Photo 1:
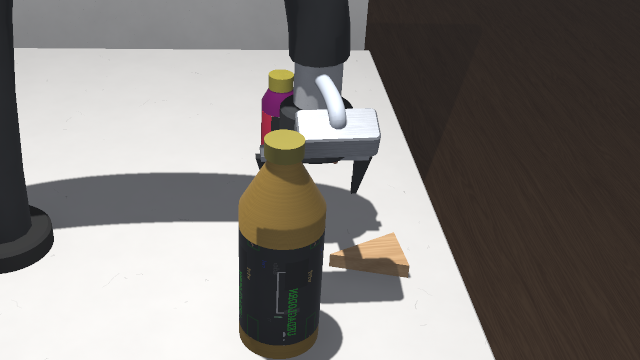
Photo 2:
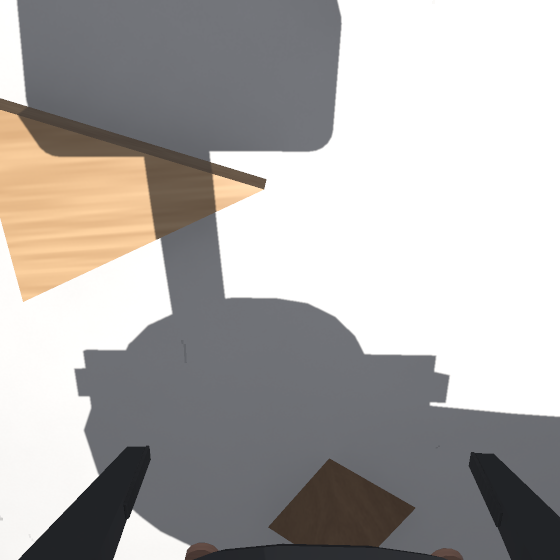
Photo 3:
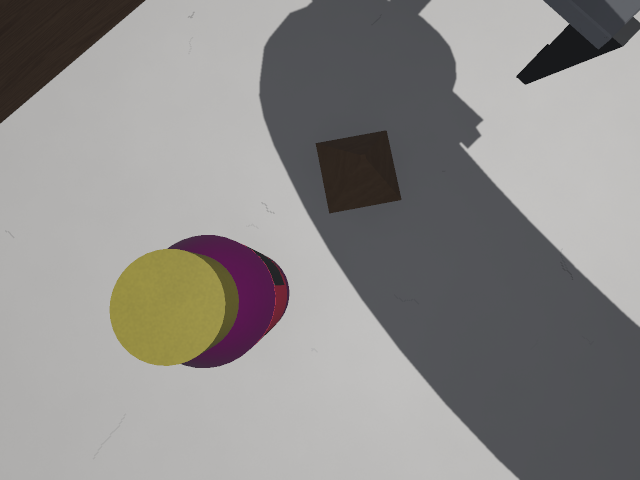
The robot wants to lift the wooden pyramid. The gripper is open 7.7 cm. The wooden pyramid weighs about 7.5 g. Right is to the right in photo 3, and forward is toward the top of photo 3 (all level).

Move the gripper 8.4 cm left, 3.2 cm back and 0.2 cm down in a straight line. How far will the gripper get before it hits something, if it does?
All the way
